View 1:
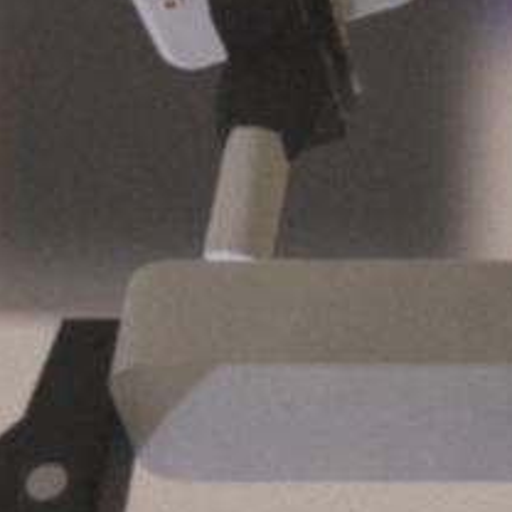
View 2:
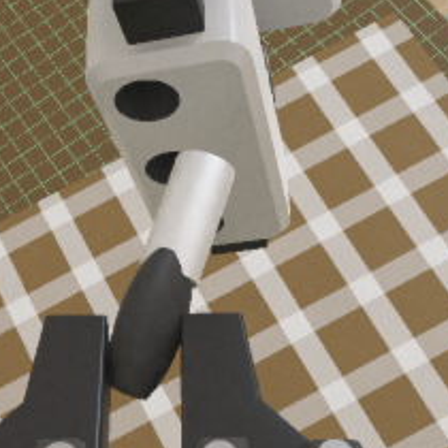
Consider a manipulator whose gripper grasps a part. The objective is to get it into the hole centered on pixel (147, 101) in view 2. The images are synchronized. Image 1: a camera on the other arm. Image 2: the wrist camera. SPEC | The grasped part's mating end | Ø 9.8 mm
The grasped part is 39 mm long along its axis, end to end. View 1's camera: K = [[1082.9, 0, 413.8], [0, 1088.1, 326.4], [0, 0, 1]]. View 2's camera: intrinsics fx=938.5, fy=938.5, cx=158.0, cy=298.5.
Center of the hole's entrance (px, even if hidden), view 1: (208, 295)
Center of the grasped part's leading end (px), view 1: (236, 263)
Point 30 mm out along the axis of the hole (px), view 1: (231, 137)
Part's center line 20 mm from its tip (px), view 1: (261, 138)
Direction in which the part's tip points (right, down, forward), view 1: [-0.15, 0.96, -0.25]
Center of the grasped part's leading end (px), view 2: (206, 163)
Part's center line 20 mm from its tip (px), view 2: (166, 278)
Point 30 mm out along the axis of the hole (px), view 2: (147, 257)
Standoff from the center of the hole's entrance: 14 mm
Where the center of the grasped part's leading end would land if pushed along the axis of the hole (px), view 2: (204, 96)
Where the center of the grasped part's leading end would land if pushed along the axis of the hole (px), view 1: (227, 337)
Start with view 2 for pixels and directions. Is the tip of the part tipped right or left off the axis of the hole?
Right
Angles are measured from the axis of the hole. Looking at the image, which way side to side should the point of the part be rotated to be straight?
Left
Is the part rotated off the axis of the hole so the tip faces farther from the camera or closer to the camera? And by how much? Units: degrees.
14° closer
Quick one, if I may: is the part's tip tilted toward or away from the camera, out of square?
Toward
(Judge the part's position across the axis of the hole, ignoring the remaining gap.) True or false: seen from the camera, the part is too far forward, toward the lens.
True
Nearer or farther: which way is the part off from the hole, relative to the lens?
Nearer
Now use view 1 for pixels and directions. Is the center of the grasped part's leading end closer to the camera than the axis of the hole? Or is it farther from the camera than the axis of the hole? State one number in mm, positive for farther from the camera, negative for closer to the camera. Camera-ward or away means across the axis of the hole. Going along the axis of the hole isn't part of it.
+9
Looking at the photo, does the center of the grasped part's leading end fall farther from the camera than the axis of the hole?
Yes
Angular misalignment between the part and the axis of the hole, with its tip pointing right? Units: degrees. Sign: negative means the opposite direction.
-3
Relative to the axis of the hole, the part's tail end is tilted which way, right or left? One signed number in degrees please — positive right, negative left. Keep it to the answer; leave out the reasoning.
+3
